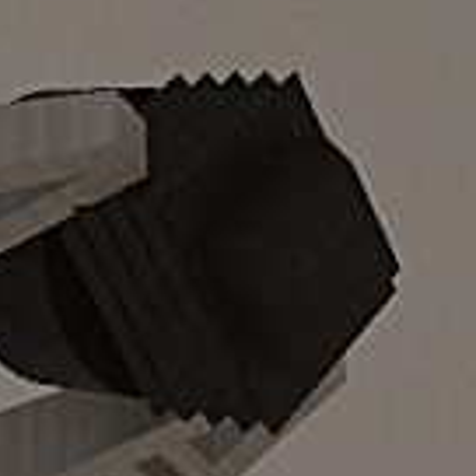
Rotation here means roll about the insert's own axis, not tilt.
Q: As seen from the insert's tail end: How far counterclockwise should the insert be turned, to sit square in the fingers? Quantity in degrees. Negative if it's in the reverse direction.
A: -19
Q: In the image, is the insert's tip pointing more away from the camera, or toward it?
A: toward
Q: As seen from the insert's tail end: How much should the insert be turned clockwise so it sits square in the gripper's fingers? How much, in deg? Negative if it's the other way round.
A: 19
